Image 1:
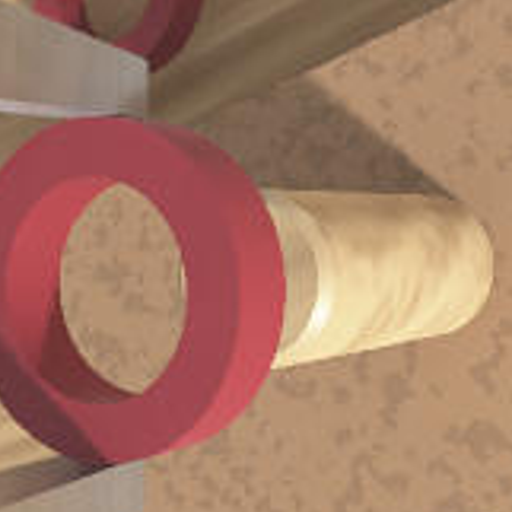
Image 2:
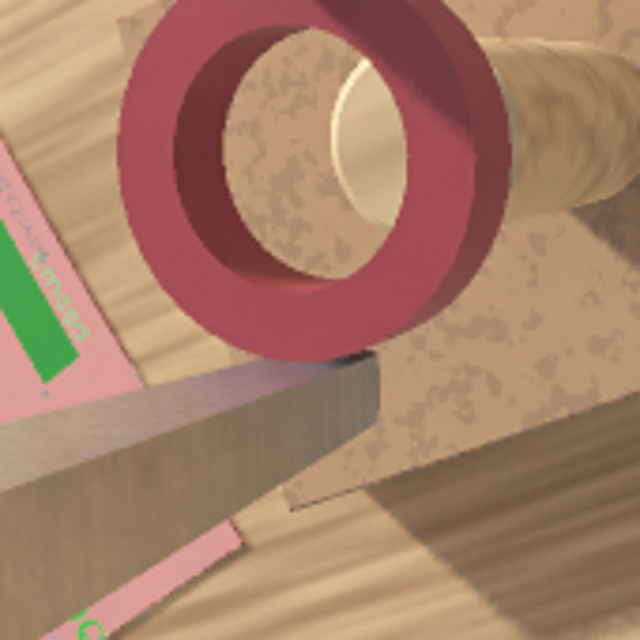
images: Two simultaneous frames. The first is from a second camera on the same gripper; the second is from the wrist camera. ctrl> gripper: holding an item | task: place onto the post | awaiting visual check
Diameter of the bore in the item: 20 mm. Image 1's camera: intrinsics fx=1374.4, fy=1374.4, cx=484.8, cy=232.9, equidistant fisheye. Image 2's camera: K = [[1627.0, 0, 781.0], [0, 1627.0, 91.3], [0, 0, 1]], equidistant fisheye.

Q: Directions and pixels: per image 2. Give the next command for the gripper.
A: It's lined up and straight, so slide it straight on.
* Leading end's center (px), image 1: (143, 286)
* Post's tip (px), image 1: (247, 280)
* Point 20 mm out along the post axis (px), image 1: (136, 289)
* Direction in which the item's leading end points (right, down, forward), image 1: [0.36, -0.01, 0.93]
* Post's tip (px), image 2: (419, 140)
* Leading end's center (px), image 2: (332, 153)
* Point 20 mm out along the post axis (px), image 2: (319, 152)
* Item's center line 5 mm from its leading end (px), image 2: (303, 156)
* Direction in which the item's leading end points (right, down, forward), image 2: [0.18, -0.02, 0.98]
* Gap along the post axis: 18.4 mm
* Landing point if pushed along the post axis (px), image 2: (422, 142)
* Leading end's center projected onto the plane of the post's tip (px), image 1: (245, 278)
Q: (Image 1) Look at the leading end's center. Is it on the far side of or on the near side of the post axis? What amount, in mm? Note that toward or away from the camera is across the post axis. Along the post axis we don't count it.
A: 0.3 mm to the far side
